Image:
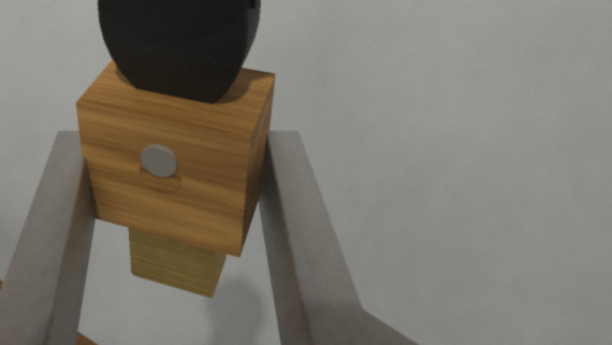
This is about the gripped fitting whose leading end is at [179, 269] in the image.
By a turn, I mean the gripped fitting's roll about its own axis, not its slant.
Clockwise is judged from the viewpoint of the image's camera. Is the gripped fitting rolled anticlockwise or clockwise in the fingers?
Clockwise
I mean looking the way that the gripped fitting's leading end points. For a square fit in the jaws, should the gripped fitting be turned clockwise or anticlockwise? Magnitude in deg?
19 degrees anticlockwise
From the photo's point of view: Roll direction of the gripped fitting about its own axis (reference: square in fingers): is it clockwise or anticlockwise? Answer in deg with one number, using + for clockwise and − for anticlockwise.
+19
